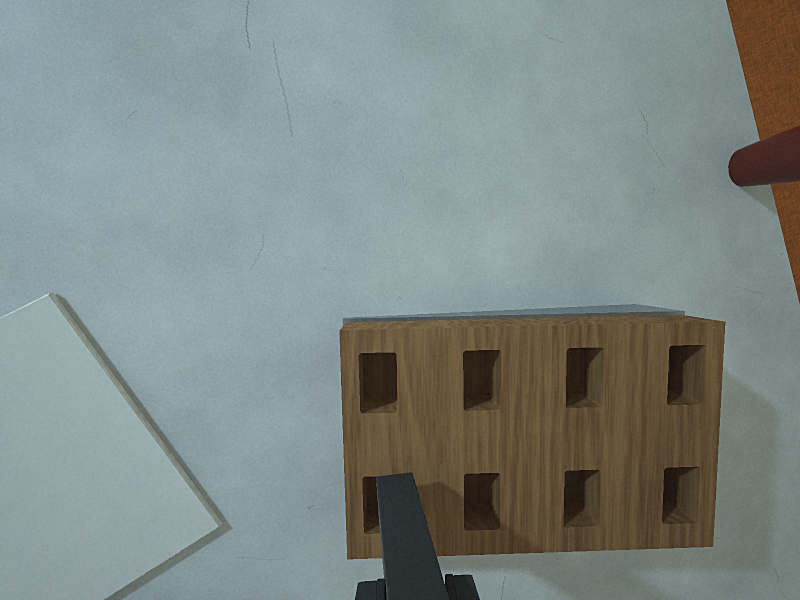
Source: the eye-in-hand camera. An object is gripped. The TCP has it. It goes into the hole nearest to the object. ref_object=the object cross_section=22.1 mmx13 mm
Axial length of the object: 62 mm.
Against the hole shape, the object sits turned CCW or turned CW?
CCW

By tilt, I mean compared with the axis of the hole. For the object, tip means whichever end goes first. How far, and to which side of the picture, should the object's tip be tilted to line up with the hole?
6° to the right

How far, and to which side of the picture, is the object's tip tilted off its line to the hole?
6° to the left

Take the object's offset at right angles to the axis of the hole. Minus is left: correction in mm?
-5.5 mm

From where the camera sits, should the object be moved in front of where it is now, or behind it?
behind

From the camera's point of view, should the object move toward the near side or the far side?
Toward the far side.

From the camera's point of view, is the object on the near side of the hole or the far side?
The near side.

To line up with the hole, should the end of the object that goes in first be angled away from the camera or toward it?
toward

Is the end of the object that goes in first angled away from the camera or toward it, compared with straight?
away
